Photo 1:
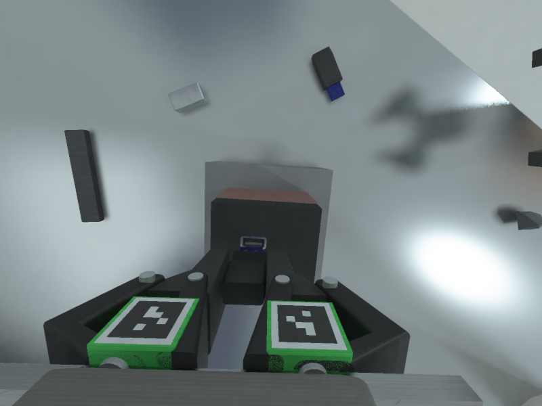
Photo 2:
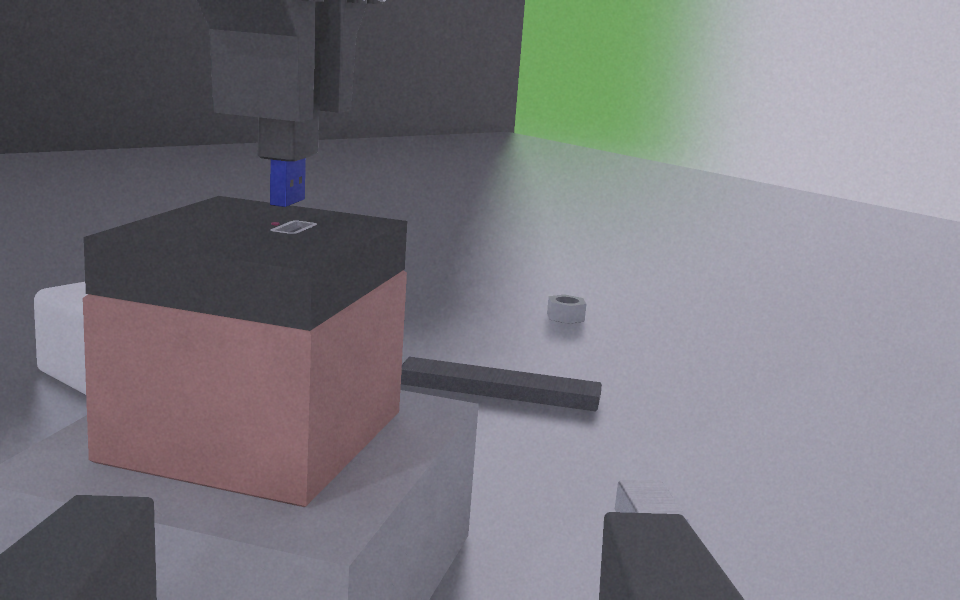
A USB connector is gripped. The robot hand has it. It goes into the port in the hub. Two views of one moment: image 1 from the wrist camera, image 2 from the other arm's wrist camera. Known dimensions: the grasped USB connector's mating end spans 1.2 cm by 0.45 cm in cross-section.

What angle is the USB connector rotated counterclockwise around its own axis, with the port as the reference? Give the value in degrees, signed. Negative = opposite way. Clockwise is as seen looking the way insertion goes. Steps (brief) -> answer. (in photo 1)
Across its tip, its midline runs from (240, 250) to (262, 250)
Matched to the port, that would run from (240, 249) to (262, 251)
So it's rolled about 2° counterclockwise
Answer: 2
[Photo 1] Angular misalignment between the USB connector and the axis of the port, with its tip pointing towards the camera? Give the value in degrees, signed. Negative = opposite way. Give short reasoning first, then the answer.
If it were straight, the USB connector would be seen about 23° from end-on
It's seen about 23° from end-on
Its back end leans 23 - 23 = 0°
Answer: 0
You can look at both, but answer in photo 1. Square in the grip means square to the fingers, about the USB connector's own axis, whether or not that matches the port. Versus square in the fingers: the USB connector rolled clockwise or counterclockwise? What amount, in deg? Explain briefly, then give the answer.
Across its tip, its midline runs from (240, 250) to (262, 250)
Square in the fingers, that would run from (240, 250) to (262, 250)
So it's rolled about 0°
Answer: 0°
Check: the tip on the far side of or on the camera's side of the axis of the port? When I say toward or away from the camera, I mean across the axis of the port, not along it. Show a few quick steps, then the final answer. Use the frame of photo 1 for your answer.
Photo 1: tip at (251, 250), port at (253, 242)
Photo 2: tip at (287, 202), port at (294, 227)
Let g be the gap along the axis, d the offset away from photo 1's camera, and s the offset to the right in photo 1
s ≈ -0.1 mm
In photo 1 it looks 4.3 mm out along the axis: 0.36 g + 0.93 d = 4.3
In photo 2 it looks 6.3 mm out along the axis: 0.98 g + 0.12 d - 0.18 s = 6.3
Solving: g = 6.1 mm, d = 2.2 mm
Answer: far side
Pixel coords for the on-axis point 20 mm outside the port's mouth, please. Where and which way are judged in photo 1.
(250, 257)
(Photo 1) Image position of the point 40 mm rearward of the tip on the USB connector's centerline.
(243, 292)
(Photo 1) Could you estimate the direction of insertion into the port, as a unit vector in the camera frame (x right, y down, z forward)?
[0.00, -0.20, 0.98]
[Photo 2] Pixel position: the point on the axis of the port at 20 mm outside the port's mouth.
(296, 149)
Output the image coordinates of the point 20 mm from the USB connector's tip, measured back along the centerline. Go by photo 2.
(289, 124)
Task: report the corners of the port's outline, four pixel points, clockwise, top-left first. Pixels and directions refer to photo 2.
(274, 230), (295, 221), (313, 223), (292, 233)
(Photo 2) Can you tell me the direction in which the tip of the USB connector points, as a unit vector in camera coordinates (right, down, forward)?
[-0.07, 0.96, 0.28]
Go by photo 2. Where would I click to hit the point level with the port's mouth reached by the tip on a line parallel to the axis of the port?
(287, 225)
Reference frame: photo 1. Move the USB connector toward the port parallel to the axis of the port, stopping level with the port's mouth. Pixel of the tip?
(252, 246)
